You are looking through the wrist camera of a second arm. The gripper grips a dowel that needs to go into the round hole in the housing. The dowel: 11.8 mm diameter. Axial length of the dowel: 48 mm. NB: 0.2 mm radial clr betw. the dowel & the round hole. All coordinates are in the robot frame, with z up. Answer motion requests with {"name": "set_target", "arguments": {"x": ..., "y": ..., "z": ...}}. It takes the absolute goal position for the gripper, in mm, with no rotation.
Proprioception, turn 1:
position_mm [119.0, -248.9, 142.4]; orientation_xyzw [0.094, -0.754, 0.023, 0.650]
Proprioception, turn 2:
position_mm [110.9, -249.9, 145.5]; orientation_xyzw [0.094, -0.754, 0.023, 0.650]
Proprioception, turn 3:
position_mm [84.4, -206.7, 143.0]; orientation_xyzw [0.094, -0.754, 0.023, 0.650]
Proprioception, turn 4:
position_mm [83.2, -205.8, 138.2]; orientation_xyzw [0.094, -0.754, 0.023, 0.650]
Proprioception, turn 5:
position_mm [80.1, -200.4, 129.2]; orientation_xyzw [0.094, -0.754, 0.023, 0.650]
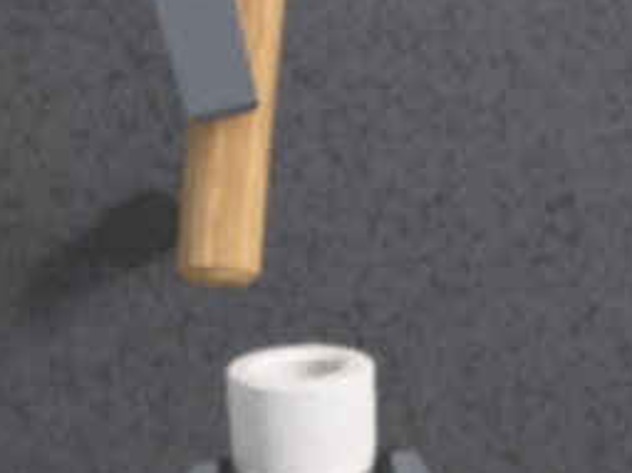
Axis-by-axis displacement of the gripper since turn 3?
[-4.3, 6.3, -13.8]

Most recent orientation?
[0.094, -0.754, 0.023, 0.650]
